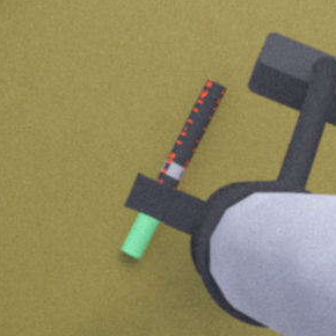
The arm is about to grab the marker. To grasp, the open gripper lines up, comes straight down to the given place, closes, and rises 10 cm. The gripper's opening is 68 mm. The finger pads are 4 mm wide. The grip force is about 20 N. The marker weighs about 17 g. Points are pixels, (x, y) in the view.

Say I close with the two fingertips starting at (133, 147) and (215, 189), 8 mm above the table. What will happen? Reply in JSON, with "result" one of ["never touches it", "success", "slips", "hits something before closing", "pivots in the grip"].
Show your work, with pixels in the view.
Way in: clear.
The fingers overlap it by 8 mm from their tips.
Width at the pads: 15 mm
Once gripped, the pads press on it about 5° from head-on.
Weight: about 17 g
Center of mass: (173, 169), 1 mm horizontally from the middle of where it's gripped
The pads can hold that.
Answer: {"result": "success"}
